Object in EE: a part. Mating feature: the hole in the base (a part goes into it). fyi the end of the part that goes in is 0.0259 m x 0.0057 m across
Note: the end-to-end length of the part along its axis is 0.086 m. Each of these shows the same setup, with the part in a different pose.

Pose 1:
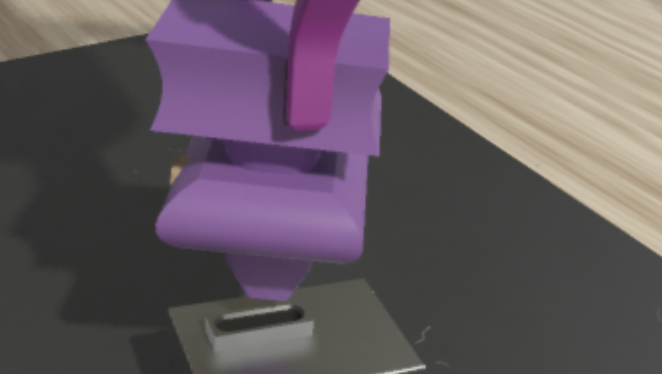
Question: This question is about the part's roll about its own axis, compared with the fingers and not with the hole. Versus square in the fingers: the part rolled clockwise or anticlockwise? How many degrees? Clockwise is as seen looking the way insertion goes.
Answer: Clockwise, 23.9 deg
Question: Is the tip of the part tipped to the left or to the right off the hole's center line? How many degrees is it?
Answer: Left, 0.1 deg
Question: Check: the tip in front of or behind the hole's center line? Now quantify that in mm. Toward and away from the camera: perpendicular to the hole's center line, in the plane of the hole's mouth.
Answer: Behind, 0.6 mm
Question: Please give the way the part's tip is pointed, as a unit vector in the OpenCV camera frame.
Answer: [-0.15, 0.80, 0.58]

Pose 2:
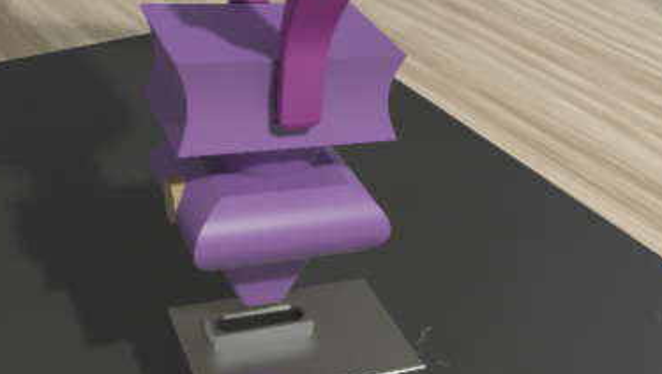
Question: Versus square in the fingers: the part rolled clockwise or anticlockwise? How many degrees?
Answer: 0.0 deg
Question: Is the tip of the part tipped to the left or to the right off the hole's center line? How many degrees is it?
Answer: Left, 0.1 deg
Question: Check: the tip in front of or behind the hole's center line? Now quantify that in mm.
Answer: In front, 2.6 mm
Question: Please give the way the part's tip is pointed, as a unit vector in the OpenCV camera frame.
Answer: [-0.15, 0.80, 0.58]

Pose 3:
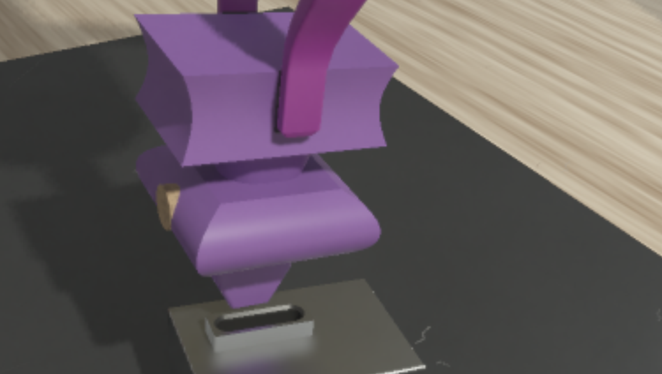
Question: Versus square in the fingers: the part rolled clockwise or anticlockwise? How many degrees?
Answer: 0.0 deg
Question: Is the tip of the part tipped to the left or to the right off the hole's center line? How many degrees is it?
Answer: Left, 2.3 deg
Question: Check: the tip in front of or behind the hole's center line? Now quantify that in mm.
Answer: Behind, 2.6 mm
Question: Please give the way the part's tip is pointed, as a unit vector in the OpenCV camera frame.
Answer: [-0.18, 0.80, 0.58]

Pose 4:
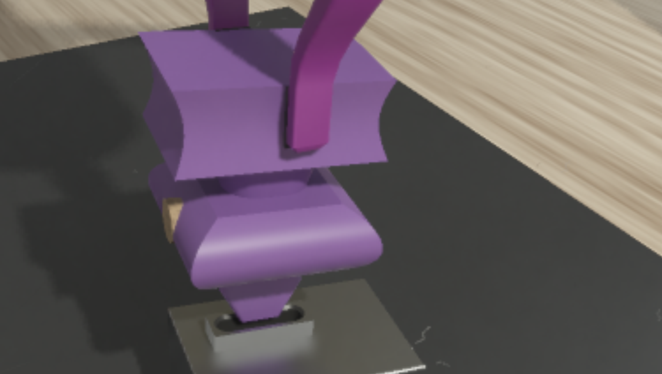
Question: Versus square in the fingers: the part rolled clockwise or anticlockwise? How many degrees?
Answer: Clockwise, 10.3 deg
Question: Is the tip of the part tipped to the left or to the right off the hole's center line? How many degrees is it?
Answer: 0.0 deg
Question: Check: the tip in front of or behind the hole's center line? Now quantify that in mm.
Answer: Behind, 0.5 mm
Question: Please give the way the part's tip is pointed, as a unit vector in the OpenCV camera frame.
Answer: [-0.14, 0.80, 0.58]

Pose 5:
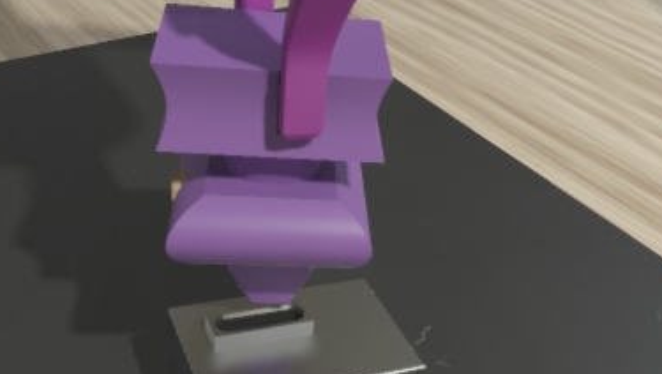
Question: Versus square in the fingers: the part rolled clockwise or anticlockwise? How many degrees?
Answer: Clockwise, 15.8 deg
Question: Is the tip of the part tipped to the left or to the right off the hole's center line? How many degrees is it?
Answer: Right, 0.8 deg
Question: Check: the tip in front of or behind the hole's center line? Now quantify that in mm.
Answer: Behind, 2.2 mm
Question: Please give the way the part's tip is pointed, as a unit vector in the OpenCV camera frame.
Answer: [-0.14, 0.78, 0.61]

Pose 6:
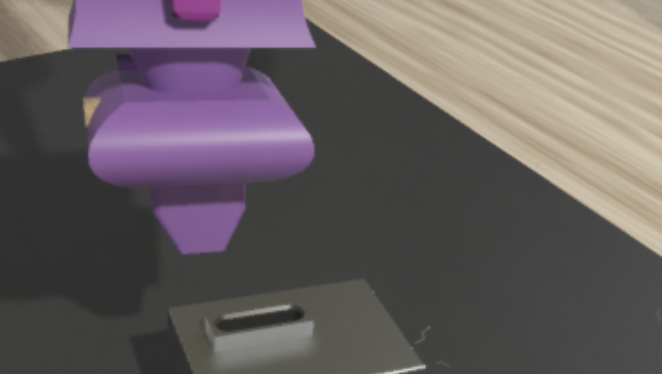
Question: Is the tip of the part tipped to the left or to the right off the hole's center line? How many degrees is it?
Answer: Right, 2.6 deg
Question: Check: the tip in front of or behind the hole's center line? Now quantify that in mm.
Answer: In front, 4.8 mm
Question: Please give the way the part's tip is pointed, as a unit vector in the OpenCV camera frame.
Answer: [-0.07, 0.88, 0.47]

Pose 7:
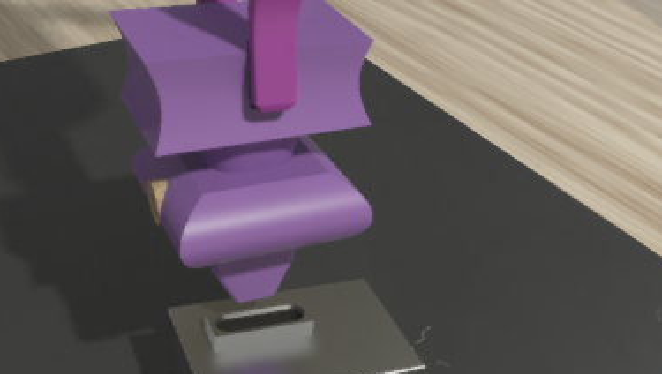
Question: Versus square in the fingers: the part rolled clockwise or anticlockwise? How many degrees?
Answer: Clockwise, 0.4 deg
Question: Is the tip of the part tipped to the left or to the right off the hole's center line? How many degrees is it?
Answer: Right, 3.6 deg
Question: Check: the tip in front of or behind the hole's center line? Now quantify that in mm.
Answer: Behind, 1.3 mm
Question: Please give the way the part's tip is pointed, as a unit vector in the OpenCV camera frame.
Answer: [-0.08, 0.81, 0.58]

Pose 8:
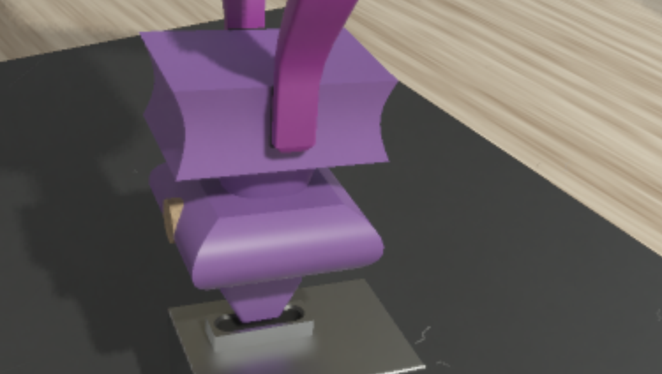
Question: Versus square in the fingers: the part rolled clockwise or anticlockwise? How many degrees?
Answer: 0.0 deg
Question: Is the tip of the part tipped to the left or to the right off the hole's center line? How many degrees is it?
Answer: 0.0 deg
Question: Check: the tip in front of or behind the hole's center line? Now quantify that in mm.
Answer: 0.0 mm
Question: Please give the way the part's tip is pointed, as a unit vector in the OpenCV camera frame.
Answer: [-0.14, 0.80, 0.58]
